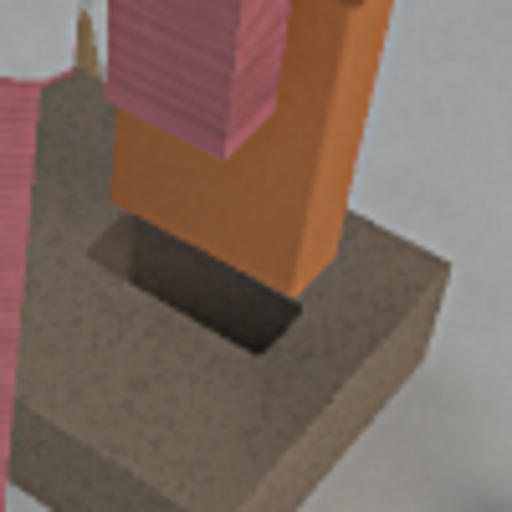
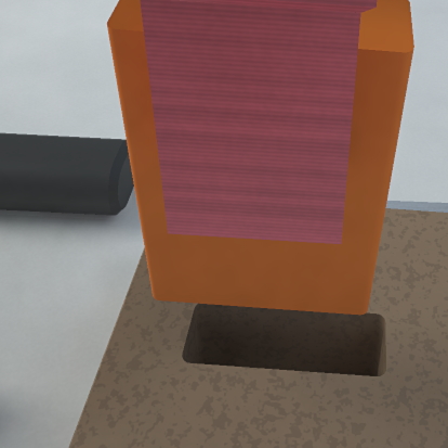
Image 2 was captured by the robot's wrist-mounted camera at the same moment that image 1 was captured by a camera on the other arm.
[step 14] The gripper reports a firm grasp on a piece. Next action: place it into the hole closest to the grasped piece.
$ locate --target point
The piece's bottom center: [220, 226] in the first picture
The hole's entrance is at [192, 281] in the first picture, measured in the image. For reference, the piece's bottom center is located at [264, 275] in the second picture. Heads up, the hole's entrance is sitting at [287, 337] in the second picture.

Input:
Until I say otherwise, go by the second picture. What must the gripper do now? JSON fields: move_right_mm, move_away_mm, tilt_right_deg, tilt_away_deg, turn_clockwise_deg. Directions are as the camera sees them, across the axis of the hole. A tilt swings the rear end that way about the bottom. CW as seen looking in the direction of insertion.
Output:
{"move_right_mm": 4.2, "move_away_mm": -0.4, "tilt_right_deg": -1, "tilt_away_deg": 5, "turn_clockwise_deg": 1}
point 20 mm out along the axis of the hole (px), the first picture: [200, 200]
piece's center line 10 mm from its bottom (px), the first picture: [227, 179]
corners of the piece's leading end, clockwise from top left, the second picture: [168, 239], [368, 253], [368, 315], [150, 299]
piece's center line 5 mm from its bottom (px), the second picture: [264, 257]
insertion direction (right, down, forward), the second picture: [-0.06, 0.81, 0.58]
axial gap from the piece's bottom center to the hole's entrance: 17 mm
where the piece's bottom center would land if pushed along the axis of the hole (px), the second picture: [264, 335]
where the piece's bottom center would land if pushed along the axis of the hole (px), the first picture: [212, 292]
